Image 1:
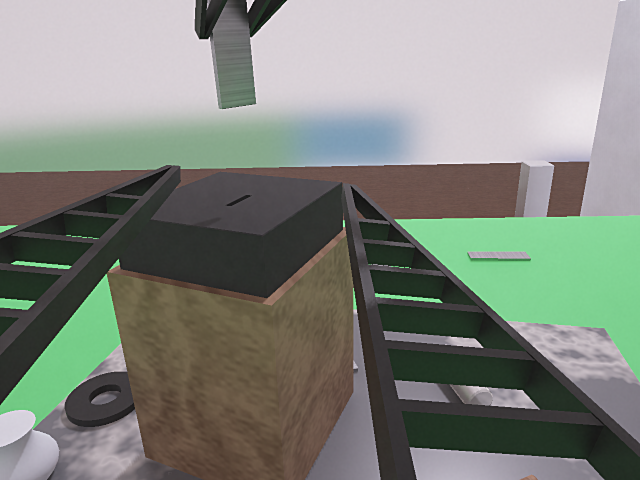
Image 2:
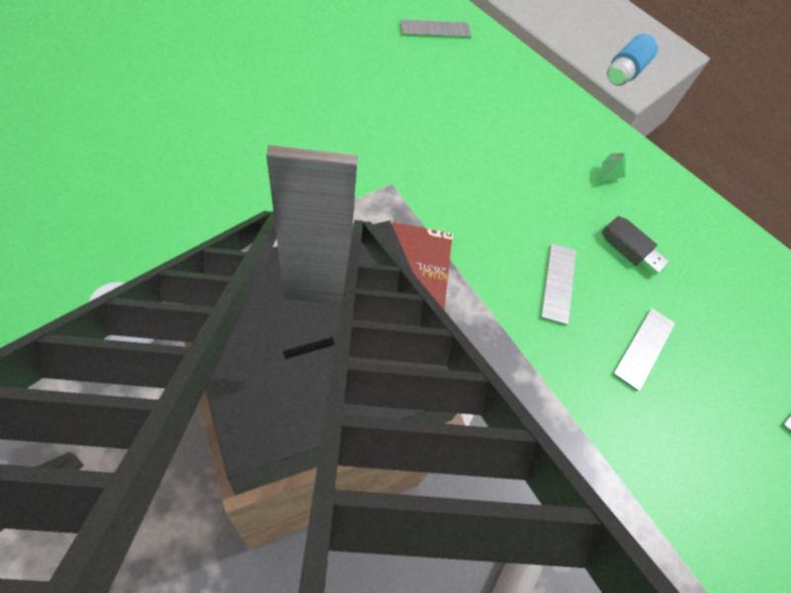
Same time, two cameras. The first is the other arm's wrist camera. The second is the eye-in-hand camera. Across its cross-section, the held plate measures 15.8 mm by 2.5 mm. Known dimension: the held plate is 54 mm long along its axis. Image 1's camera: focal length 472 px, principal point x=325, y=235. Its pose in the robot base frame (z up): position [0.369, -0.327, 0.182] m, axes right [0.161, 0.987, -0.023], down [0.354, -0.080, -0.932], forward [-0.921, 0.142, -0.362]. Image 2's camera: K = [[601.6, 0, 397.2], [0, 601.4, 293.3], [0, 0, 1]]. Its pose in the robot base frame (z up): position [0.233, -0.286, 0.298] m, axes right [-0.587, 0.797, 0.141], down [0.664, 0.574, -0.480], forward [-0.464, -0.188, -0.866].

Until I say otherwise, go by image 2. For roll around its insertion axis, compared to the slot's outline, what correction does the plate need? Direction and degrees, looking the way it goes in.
Counterclockwise 24°

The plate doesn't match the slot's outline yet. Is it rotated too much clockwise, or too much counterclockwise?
It's rotated too much clockwise.

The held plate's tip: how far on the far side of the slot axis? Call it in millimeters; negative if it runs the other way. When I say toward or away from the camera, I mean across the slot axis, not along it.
-3.0

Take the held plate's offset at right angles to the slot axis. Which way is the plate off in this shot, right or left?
It's off to the right.

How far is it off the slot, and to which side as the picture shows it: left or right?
1.4 mm to the right

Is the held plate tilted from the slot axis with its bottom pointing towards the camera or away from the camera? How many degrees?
away, 1°
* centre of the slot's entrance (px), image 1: x=239, y=200
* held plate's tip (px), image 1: x=237, y=106
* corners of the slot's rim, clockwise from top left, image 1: x=225, y=205, x=246, y=194, x=252, y=195, x=231, y=206
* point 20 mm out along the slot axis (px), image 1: x=234, y=153
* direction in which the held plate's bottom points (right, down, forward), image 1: [0.04, 0.92, 0.39]
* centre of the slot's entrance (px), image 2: x=309, y=347
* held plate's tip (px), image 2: x=316, y=297
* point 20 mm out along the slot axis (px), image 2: x=310, y=319
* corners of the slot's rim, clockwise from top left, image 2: x=282, y=350, x=333, y=336, x=336, y=344, x=285, y=359
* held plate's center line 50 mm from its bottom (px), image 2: x=312, y=168
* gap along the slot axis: 38.6 mm
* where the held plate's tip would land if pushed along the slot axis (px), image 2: x=313, y=357
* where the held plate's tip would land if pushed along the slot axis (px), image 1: x=246, y=200
